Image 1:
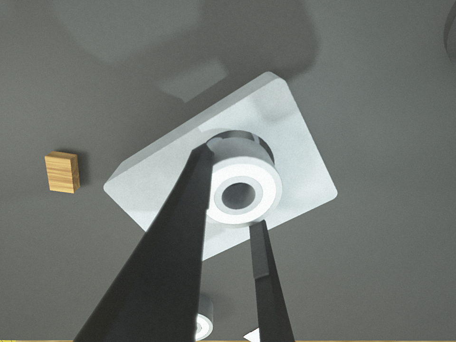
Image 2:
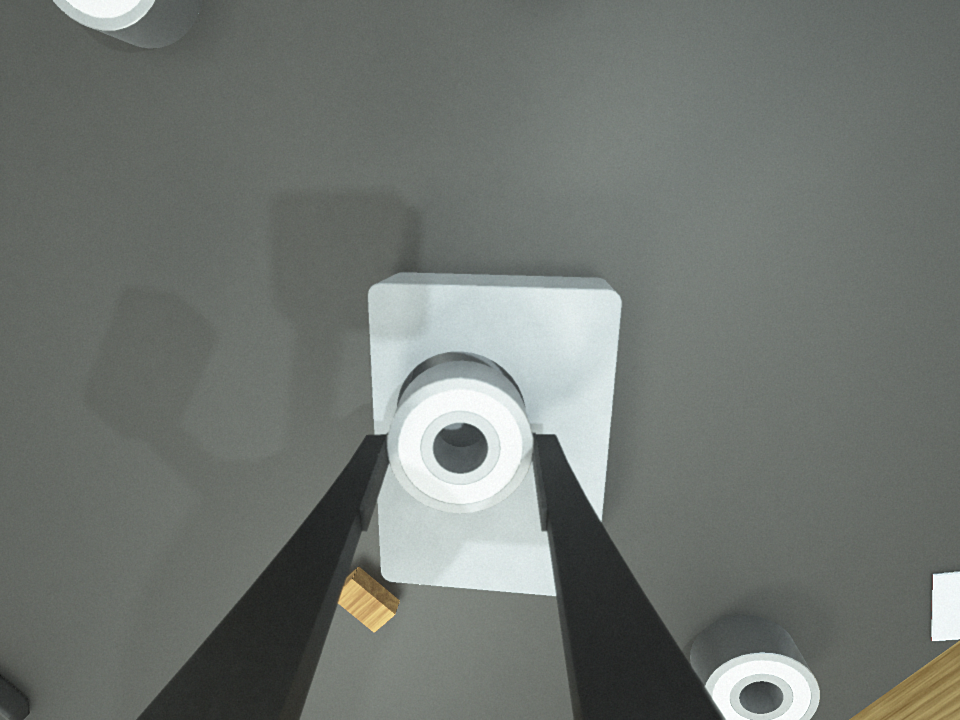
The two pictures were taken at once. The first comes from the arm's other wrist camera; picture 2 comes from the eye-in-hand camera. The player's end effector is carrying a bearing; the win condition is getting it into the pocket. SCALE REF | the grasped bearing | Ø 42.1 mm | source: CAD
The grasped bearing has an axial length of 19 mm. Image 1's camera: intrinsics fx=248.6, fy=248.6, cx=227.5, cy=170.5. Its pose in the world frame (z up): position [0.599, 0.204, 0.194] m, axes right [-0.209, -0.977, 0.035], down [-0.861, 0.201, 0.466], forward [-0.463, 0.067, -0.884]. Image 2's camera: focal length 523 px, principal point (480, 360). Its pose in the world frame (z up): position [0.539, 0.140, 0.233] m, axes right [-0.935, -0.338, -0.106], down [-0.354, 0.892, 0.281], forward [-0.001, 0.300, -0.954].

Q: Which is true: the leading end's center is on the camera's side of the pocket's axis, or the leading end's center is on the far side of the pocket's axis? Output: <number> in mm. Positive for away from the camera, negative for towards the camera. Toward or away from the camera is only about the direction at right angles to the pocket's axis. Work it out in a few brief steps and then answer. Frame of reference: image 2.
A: Image 2: leading end at (461, 424), pocket at (460, 414)
Image 1: leading end at (232, 173), pocket at (235, 168)
Let g be the gap along the axis, d the offset away from image 2's camera, and s the offset to the right in image 2
s ≈ 1.3 mm
In image 2 it looks 2.9 mm out along the axis: 0.4 g + 0.92 d - 0.01 s = 2.9
In image 1 it looks -1.6 mm across the axis (right is positive): -1.0 d + 0.1 s = -1.6
Solving: g = 3.3 mm, d = 1.7 mm
So: 1.7

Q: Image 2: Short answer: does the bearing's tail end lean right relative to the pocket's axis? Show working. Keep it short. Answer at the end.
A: Leading end at (461, 424)
10 mm back along its center line: (460, 436)
If it were straight, that would be at (456, 437)
The difference has a component of 3.6 px right
At about 3.31 px/mm, that's 3.6 / 3.31 = 1.1 mm
Its tail end leans asin(1.1 / 10) = 6° that way, so its leading end points left
So: yes

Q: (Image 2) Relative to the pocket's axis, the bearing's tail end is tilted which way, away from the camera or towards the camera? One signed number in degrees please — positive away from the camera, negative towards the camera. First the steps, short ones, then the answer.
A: If it were straight, the bearing would be seen about 25° from end-on
It's seen about 22° from end-on
Its tail end leans 25 - 22 = 3° towards the camera, so its leading end points away from the camera
So: -3

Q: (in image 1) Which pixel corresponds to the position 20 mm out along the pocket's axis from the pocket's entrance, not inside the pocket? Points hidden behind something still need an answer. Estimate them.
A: (237, 188)

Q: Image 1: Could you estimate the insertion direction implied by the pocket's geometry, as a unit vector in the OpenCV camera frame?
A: [-0.03, -0.47, 0.88]

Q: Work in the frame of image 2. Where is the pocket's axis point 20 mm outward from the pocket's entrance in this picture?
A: (450, 440)

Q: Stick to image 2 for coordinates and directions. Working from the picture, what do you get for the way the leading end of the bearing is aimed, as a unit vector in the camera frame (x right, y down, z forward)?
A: [-0.02, -0.25, 0.97]

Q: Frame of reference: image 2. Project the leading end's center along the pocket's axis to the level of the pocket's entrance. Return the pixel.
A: (462, 420)

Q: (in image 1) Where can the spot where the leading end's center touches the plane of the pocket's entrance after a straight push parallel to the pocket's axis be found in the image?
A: (232, 171)

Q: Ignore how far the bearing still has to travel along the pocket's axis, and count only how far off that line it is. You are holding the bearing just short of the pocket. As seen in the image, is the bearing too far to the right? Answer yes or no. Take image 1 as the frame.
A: No

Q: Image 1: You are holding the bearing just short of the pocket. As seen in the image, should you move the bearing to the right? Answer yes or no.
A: Yes

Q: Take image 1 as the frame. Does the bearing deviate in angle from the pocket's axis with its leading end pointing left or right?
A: left

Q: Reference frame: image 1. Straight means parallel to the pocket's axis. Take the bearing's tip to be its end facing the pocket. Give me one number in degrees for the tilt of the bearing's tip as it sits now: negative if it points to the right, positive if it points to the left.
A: +5°

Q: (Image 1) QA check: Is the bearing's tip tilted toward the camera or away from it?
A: The tip is tilted 6° toward the camera.

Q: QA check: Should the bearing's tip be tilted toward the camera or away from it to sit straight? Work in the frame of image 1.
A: The tip should be tilted 6° away from the camera.
